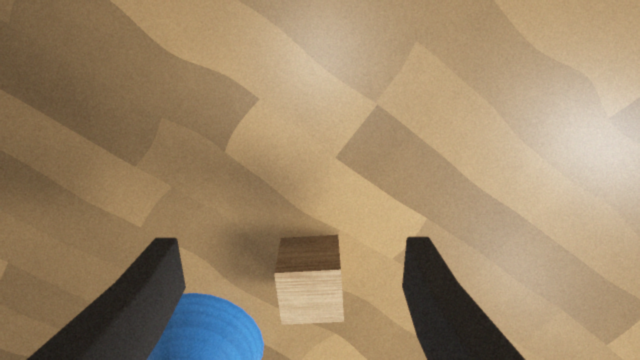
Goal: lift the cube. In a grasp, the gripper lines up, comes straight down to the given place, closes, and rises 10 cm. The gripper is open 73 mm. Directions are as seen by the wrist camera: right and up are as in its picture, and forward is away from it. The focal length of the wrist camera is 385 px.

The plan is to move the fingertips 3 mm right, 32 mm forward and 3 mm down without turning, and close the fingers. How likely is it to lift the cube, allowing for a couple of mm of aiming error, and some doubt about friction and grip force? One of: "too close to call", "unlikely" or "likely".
likely
